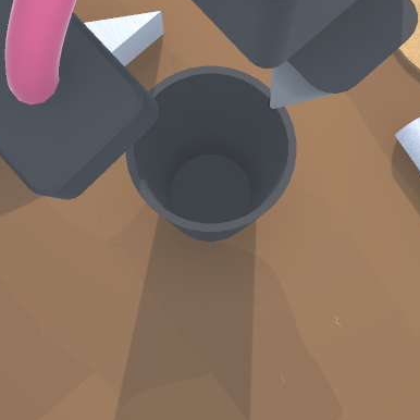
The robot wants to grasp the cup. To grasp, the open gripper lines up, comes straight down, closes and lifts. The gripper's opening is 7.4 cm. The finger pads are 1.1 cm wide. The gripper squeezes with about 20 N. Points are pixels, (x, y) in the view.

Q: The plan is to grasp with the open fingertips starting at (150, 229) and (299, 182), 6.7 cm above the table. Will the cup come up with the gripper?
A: Yes.
